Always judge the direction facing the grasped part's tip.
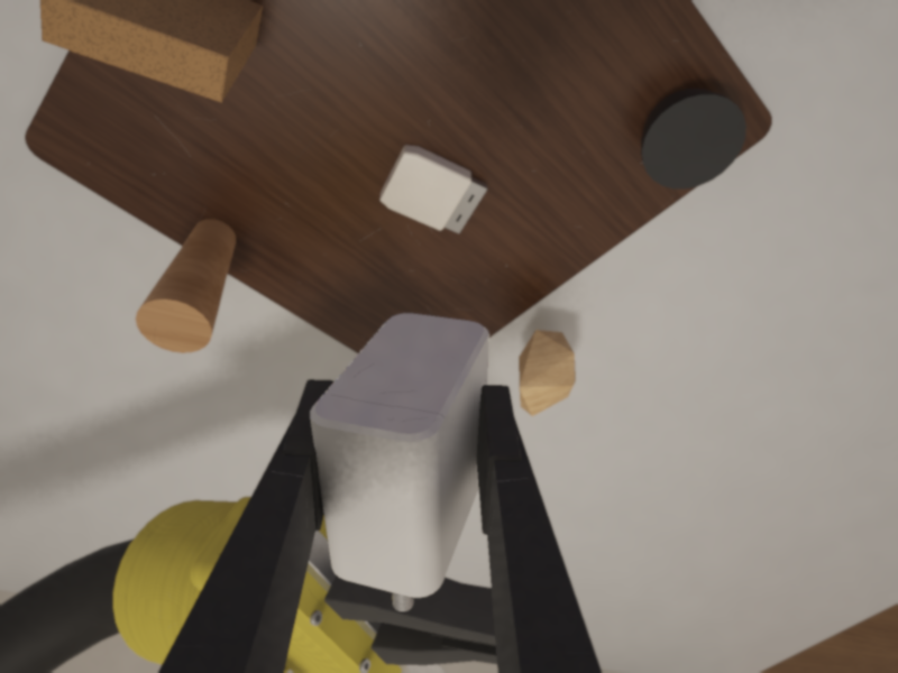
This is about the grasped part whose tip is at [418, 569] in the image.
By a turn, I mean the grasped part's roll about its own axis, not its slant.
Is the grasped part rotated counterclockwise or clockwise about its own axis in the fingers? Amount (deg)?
18 degrees counterclockwise
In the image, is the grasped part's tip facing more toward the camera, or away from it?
Away
